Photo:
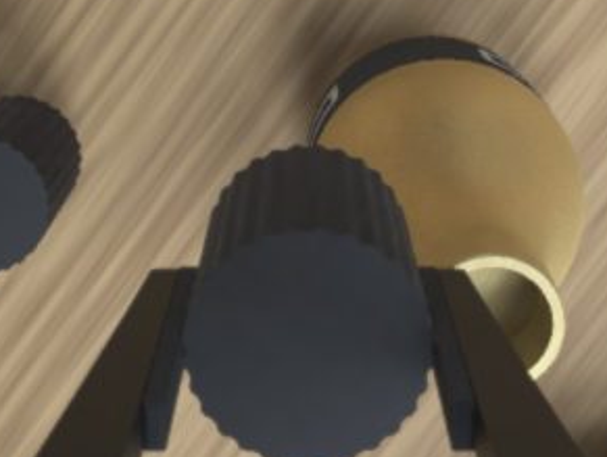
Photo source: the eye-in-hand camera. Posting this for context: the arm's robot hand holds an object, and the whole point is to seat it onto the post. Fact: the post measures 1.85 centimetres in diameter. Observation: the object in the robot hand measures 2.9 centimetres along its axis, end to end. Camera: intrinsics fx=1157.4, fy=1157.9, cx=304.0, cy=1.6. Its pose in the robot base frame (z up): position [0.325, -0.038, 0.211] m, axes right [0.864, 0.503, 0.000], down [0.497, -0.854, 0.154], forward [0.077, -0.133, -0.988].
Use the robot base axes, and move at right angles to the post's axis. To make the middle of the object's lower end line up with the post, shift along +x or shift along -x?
+x

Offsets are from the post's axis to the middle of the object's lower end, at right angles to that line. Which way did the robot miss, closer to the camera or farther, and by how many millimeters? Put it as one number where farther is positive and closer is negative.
-16.2 mm

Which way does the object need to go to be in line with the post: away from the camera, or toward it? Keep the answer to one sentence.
It needs to go away from the camera.

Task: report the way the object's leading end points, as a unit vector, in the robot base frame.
[0.00, 0.00, -1.00]

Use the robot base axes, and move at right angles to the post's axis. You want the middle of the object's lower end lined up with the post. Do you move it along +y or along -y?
+y

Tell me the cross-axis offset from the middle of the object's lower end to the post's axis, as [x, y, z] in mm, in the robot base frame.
[25.5, 1.2, 0.0]

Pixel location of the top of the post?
[491, 325]

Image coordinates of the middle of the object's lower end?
[307, 241]

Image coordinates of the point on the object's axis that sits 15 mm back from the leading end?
[307, 292]

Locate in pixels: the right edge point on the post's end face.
[565, 310]

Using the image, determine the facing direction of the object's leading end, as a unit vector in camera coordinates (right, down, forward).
[0.00, -0.15, 0.99]

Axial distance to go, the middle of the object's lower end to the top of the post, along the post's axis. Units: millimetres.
2.6 mm

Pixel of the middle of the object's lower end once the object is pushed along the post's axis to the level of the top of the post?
[307, 233]

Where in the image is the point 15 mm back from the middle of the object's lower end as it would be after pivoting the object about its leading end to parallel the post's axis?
[308, 292]
